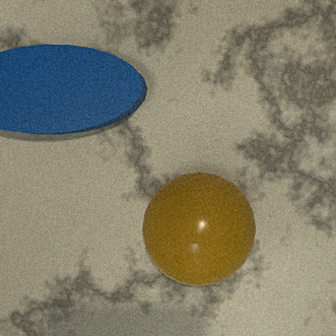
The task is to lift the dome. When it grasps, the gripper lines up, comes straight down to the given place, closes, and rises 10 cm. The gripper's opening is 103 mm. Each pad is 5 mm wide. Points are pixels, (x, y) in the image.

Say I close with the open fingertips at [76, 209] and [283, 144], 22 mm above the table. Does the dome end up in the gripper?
No
